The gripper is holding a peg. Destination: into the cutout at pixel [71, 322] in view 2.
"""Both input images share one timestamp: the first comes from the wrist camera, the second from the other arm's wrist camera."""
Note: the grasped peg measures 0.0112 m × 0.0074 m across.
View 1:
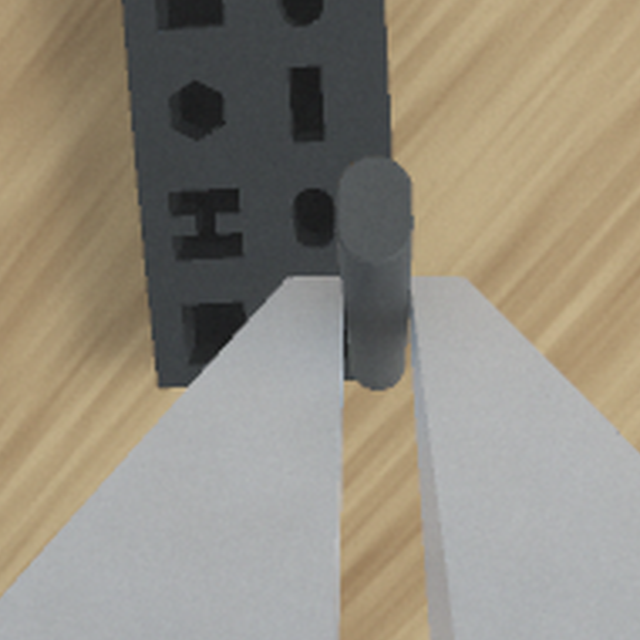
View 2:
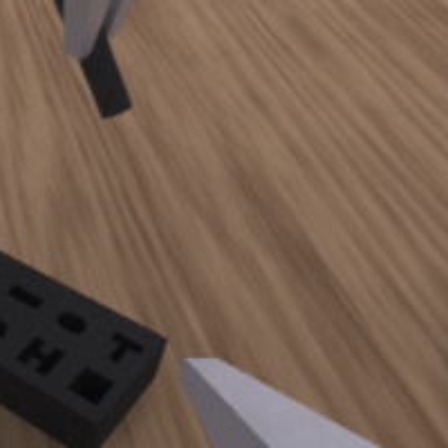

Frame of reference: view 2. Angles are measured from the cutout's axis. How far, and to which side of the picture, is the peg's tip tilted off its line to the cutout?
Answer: 30.6° to the right

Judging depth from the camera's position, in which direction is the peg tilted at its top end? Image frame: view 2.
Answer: Away from the camera's position

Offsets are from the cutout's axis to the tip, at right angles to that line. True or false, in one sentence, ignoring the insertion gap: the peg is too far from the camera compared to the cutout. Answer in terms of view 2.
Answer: True, it is too far from the camera.

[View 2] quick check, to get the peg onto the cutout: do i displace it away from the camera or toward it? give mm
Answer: toward the camera, 11 mm

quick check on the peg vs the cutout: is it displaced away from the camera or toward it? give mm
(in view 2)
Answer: away from the camera, 11 mm

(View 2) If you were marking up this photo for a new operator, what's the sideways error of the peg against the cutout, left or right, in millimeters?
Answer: Right, 4 mm
